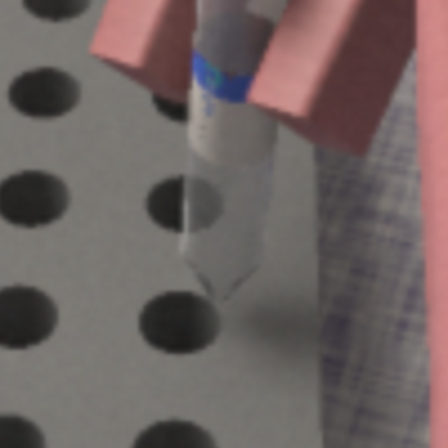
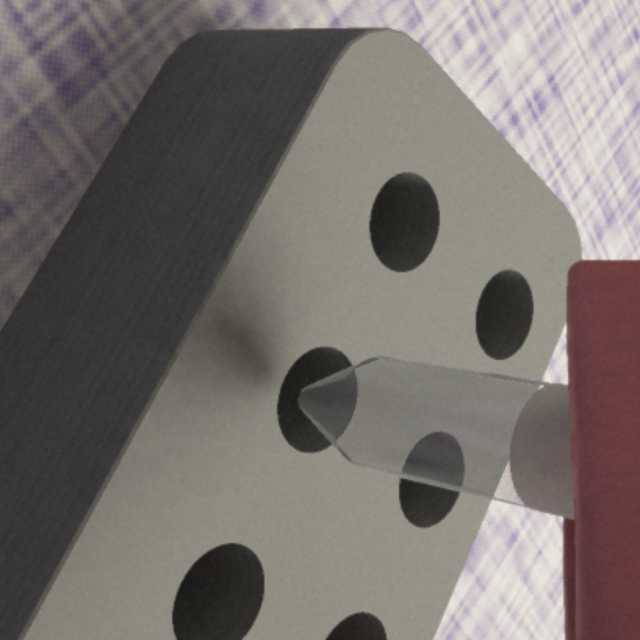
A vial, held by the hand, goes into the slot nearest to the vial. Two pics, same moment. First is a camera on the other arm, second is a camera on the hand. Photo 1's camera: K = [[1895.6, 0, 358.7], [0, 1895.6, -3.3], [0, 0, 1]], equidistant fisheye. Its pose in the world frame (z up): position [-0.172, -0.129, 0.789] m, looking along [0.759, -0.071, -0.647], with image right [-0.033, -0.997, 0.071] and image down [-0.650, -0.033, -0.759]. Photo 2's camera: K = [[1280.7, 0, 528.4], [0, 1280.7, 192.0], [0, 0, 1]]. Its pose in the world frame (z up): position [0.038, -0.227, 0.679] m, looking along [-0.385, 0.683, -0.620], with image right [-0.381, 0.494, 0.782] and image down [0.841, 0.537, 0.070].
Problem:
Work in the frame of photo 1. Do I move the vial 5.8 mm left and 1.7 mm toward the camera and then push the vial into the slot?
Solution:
No. Tilt the vial's back end 2° left, pivoting on its tip. Then make that move, and push it straight in.
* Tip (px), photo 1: (218, 294)
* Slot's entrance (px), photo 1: (179, 322)
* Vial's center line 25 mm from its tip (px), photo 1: (228, 182)
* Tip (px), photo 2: (308, 399)
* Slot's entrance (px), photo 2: (318, 399)
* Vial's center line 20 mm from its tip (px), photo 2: (438, 424)
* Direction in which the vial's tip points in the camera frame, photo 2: [-0.77, -0.03, 0.64]
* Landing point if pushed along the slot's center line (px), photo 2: (281, 392)
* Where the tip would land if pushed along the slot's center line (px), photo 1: (218, 314)
